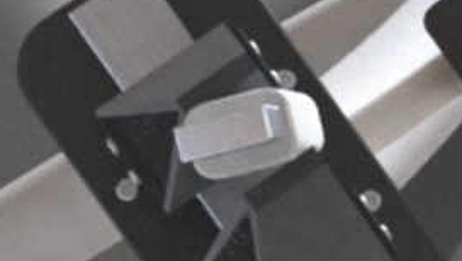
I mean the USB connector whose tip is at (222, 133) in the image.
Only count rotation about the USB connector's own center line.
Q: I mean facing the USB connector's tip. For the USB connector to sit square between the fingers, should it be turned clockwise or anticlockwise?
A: anticlockwise

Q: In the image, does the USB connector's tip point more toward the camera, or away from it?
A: toward

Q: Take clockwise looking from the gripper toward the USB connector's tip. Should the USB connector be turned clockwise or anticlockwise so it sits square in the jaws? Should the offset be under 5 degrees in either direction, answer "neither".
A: clockwise
